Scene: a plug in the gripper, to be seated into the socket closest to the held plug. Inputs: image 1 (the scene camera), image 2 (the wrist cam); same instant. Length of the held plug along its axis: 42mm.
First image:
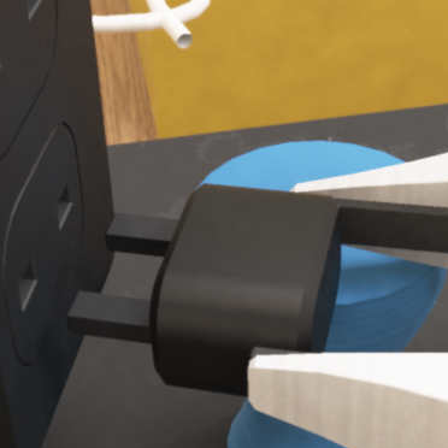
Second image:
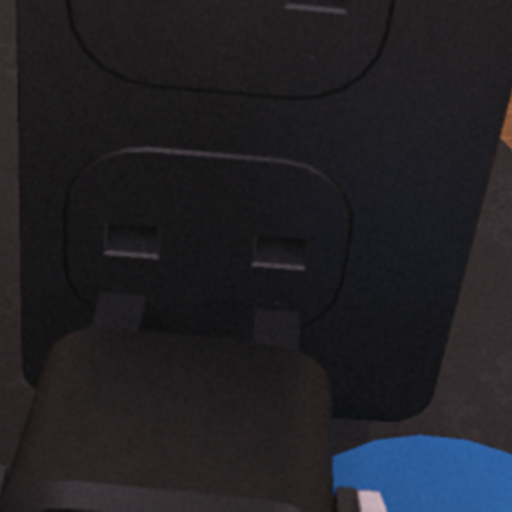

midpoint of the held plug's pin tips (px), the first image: (91, 269)
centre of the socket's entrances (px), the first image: (47, 242)
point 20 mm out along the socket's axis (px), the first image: (157, 253)
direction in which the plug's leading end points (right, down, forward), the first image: [-0.95, -0.10, 0.30]
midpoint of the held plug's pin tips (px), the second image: (199, 310)
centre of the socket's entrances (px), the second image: (206, 246)
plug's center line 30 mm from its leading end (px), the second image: (174, 488)
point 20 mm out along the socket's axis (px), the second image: (198, 347)
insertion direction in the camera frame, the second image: [-0.02, -0.48, 0.88]
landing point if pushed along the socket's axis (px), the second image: (202, 274)
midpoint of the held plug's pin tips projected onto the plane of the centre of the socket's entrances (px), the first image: (50, 265)
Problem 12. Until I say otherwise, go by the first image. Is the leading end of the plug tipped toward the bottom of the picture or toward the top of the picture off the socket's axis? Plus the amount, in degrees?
up, 1°
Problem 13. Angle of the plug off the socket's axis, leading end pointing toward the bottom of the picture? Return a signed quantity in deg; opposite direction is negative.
-1
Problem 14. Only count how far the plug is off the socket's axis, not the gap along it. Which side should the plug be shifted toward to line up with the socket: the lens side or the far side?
the lens side
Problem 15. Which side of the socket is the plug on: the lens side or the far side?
the far side
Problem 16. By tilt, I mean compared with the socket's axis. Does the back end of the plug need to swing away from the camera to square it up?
Yes
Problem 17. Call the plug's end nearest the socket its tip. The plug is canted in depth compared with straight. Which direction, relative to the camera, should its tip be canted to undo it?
Toward the camera
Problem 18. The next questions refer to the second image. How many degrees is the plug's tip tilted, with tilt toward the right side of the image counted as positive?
2°
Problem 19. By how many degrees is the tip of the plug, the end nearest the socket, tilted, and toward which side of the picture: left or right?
2° to the right
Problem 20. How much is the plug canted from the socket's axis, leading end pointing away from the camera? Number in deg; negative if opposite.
+1
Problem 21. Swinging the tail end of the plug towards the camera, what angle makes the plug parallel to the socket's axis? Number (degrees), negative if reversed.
-1
